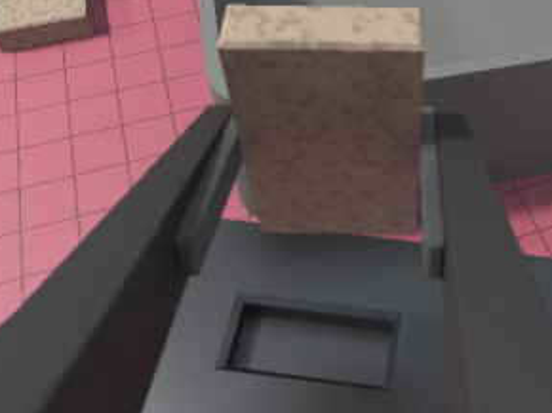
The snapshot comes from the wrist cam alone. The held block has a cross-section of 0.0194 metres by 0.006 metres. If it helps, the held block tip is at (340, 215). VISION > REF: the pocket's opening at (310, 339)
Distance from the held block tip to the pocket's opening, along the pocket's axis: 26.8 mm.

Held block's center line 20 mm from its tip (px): (331, 113)
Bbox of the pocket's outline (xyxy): [223, 299, 393, 383]
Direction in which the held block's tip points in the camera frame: [-0.02, 0.64, 0.77]
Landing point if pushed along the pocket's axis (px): (348, 311)
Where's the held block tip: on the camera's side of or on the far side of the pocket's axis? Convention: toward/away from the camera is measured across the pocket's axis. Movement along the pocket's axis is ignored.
Far side
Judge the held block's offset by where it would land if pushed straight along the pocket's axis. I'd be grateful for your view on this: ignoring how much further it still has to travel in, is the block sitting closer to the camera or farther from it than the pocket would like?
farther
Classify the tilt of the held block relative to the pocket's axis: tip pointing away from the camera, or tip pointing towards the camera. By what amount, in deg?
0 deg
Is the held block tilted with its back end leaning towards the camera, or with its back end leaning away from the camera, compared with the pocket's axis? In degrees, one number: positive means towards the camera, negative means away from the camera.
0
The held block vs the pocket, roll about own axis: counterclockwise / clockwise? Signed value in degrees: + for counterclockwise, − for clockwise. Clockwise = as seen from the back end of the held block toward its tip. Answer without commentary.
+7
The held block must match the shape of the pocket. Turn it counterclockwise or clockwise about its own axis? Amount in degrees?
7 deg clockwise
